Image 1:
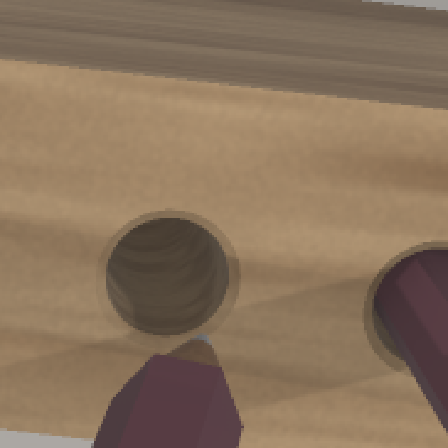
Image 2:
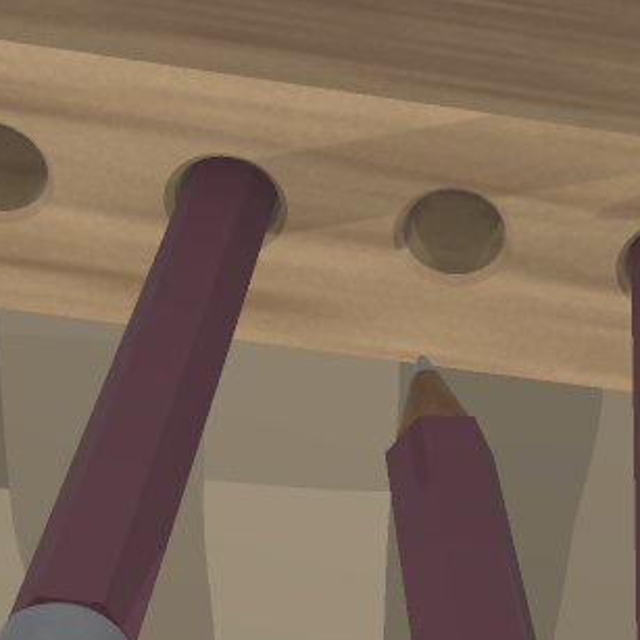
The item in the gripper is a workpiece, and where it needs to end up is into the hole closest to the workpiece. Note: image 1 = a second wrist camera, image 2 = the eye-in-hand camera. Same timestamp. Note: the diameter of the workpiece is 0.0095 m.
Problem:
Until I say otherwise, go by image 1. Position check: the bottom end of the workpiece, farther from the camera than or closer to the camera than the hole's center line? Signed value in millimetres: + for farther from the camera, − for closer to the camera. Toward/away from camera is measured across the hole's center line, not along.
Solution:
-0.2
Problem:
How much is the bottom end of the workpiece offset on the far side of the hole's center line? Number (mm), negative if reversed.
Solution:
-0.2
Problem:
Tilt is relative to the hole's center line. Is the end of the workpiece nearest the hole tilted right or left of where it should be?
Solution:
right
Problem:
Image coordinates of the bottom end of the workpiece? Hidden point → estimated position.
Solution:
(202, 339)
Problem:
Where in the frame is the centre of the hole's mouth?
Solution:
(167, 280)
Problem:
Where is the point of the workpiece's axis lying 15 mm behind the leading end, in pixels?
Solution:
(175, 416)
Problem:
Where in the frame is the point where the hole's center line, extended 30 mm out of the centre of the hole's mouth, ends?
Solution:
(196, 393)
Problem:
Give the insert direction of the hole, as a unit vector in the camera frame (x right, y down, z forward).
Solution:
[0.04, -0.39, 0.92]
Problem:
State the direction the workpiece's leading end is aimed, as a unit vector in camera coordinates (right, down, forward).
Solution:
[0.24, -0.45, 0.86]
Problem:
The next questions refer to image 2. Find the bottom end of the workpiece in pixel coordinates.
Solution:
(422, 359)
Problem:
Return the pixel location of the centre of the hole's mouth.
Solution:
(453, 237)
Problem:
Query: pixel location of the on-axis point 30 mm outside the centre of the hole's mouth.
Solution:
(425, 435)
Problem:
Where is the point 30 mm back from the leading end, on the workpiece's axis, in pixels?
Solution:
(463, 581)
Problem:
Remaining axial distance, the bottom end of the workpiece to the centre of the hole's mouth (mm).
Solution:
19.0 mm
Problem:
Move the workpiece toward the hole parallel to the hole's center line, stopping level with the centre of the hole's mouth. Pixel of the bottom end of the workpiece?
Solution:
(440, 242)
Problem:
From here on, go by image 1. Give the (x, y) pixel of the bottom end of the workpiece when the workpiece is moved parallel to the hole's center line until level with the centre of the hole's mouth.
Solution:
(183, 273)
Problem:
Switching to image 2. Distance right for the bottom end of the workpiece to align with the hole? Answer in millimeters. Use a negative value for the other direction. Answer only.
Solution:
1.3
